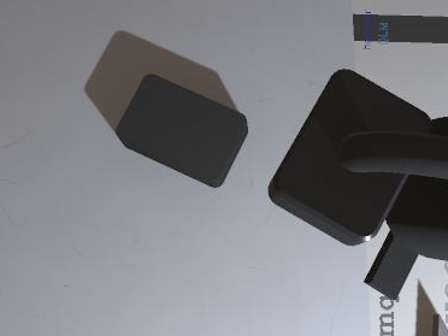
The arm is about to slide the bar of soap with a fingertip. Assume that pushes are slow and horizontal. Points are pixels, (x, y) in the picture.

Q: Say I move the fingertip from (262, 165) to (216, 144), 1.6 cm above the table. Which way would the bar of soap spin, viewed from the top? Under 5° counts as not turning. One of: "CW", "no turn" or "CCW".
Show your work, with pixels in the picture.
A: In the picture, it goes mostly left.
The center of mass is at (183, 130).
The push's line passes through the center of mass.
Pushing left, through the center of mass, slides it with almost no turn.
Answer: no turn
